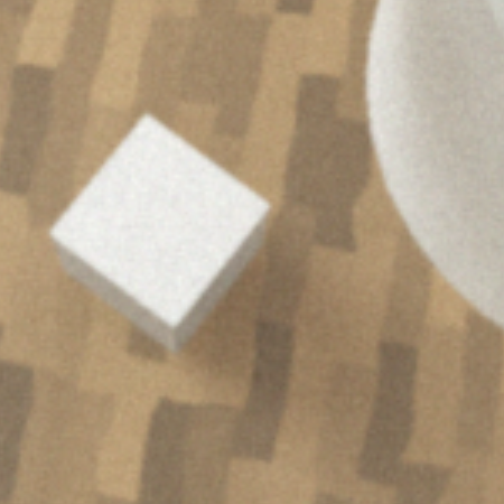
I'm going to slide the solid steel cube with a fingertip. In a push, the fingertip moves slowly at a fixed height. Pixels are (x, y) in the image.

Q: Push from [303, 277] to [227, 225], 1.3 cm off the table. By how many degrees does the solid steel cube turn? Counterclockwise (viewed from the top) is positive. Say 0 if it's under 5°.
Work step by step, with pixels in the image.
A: In the image, it goes mostly left.
The center of mass is at [161, 239]. Projected to the push's height, it's at [162, 246].
The push's line passes above the center of mass.
Pushing left, above the center of mass, turns it counterclockwise.
Answer: 25
